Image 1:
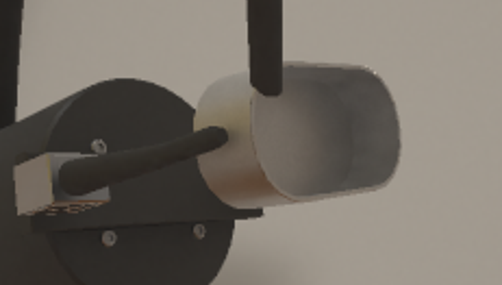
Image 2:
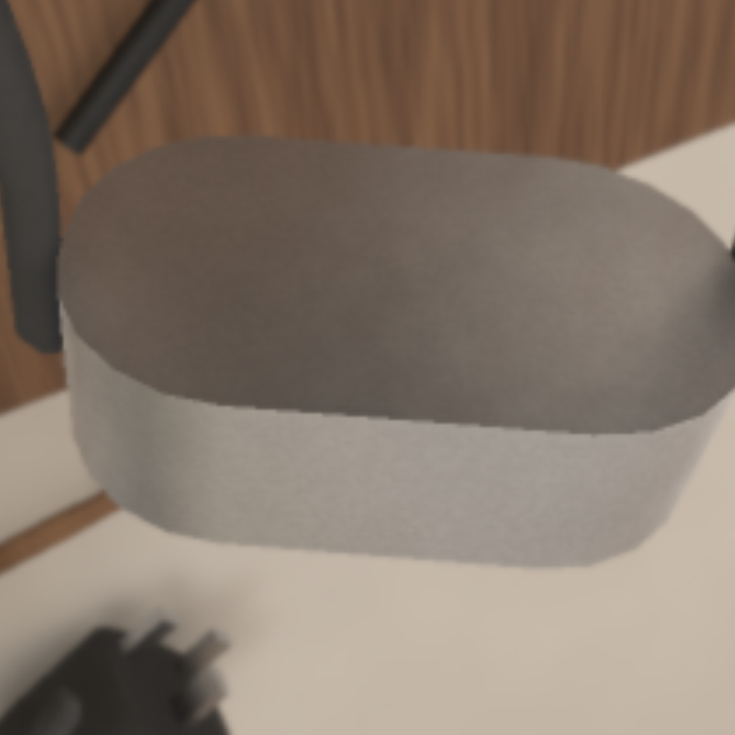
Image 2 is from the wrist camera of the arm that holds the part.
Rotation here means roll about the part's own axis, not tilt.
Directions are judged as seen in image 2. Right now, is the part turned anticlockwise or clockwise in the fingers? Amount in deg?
4° clockwise
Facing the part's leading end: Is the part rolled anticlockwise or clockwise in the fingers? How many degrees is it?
4° anticlockwise
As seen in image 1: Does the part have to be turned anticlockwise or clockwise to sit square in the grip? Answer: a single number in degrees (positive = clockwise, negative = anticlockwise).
4
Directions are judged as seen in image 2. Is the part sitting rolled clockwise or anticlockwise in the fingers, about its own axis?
Clockwise
